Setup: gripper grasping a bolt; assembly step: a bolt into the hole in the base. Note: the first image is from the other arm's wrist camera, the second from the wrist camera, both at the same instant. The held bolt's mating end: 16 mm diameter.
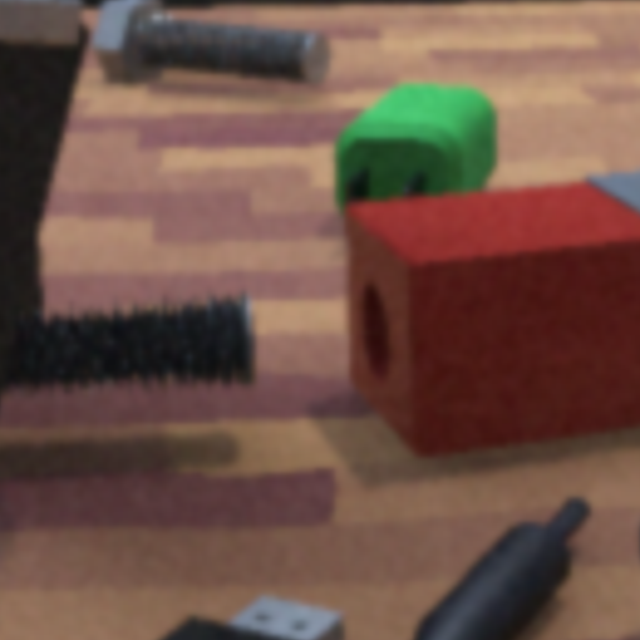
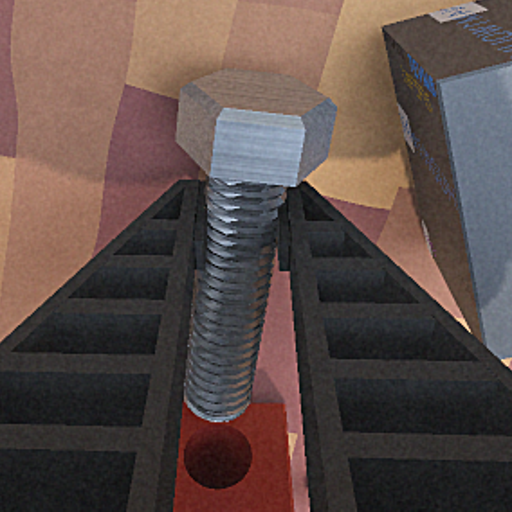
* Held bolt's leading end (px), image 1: [251, 339]
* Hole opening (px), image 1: [375, 332]
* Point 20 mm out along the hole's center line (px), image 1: [257, 345]
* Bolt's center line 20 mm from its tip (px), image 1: [128, 347]
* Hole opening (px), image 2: [217, 454]
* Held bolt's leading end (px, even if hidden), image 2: [216, 392]
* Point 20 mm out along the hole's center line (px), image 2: [216, 391]
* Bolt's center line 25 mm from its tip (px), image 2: [229, 303]
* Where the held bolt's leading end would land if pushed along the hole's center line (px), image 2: [217, 459]
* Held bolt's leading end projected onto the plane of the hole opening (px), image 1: [375, 325]
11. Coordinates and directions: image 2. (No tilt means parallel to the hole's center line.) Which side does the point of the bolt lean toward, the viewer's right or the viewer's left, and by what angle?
The viewer's left, 7°
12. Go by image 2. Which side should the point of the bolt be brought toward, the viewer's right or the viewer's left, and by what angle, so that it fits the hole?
The viewer's right, 7°
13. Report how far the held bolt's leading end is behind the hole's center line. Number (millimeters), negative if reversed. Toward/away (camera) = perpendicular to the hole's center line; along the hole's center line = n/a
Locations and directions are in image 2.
-1.2
